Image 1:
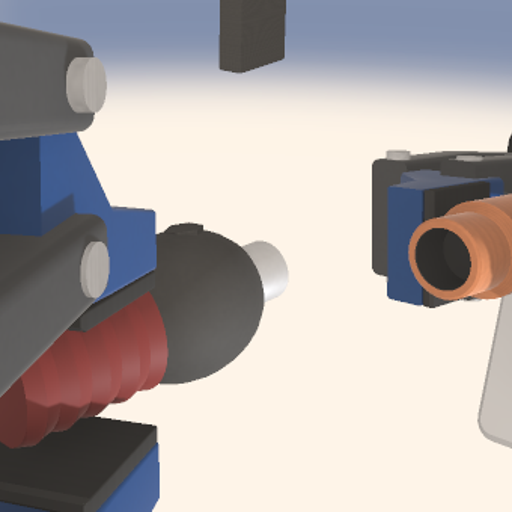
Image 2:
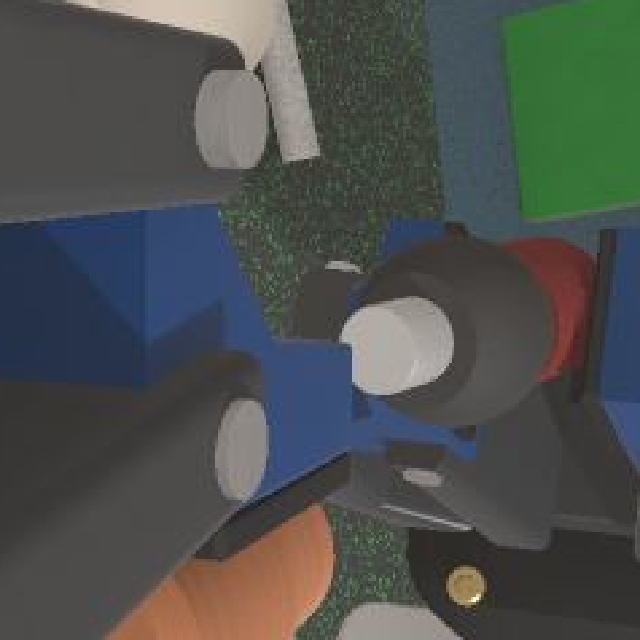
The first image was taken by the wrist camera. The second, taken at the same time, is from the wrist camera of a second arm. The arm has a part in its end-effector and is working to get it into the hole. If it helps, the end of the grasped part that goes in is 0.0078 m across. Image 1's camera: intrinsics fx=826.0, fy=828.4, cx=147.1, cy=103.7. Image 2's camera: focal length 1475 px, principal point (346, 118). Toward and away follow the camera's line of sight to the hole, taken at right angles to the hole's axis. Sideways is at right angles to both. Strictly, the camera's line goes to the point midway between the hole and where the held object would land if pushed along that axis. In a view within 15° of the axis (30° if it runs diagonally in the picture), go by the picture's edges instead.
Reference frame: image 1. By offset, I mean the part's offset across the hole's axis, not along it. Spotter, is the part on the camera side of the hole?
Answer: No

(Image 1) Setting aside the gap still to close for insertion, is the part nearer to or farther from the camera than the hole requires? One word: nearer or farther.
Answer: farther

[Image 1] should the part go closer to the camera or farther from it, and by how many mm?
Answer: closer to the camera, 9 mm

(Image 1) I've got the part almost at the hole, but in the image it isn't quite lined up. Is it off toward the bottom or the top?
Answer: top

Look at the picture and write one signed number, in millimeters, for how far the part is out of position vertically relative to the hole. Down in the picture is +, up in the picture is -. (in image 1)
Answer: -4 mm

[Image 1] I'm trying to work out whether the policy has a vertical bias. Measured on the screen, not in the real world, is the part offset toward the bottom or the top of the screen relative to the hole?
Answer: Top

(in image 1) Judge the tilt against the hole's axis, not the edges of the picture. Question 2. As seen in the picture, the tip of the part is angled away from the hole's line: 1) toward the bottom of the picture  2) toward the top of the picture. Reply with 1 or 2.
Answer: 2

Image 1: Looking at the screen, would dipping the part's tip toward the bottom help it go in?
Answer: Yes

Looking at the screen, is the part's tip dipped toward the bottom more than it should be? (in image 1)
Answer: No
